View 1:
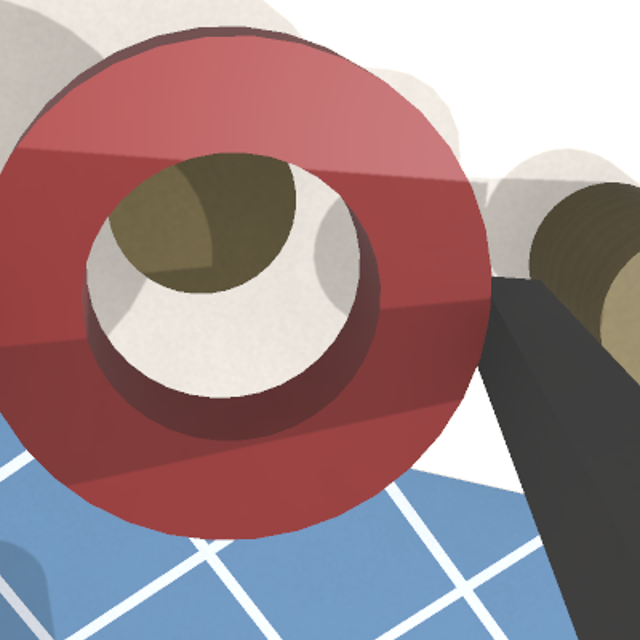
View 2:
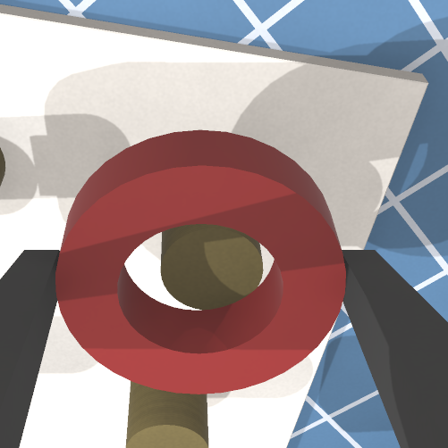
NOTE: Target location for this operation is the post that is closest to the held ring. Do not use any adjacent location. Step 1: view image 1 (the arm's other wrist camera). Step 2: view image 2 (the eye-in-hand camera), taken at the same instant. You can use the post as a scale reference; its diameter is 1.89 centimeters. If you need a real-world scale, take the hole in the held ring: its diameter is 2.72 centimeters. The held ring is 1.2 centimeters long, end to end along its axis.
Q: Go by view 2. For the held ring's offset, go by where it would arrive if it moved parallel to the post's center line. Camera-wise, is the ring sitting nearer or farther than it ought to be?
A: nearer
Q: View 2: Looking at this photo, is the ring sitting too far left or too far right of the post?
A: It's sitting too far left.
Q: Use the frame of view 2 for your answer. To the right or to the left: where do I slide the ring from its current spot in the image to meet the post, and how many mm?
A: To the right, 2.2 mm
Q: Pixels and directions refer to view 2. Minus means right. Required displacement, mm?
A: -2.2 mm
